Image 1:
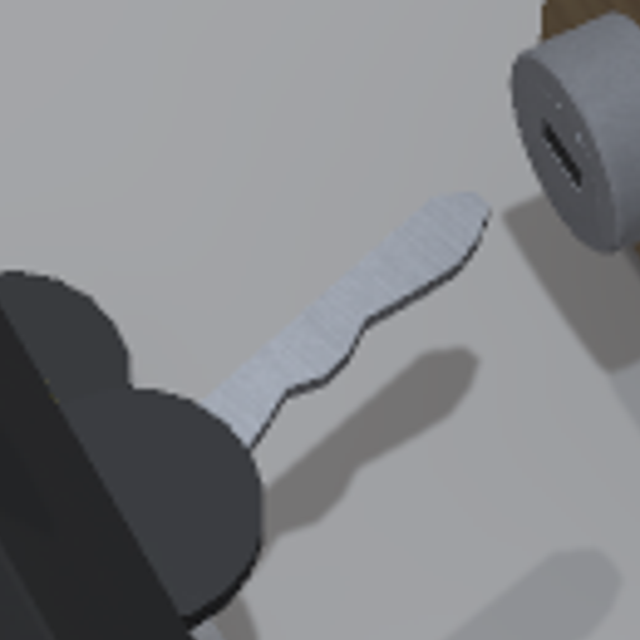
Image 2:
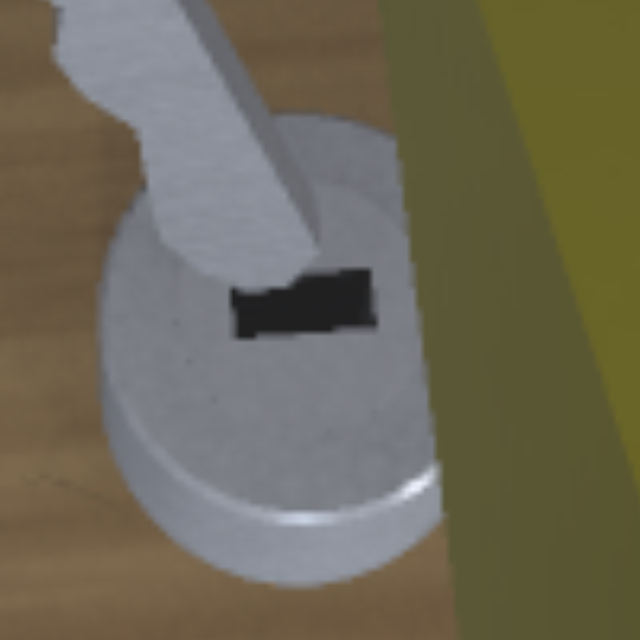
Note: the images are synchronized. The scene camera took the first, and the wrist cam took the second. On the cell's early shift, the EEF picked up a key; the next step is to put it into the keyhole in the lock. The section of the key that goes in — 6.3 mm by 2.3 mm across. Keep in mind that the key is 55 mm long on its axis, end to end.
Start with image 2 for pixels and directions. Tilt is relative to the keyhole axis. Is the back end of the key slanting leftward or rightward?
It slants leftward.
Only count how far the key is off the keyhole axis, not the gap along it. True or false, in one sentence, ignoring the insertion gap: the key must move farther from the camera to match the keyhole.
True, it must move farther from the camera.
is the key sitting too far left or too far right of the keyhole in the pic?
too far left
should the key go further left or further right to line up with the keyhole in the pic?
further right
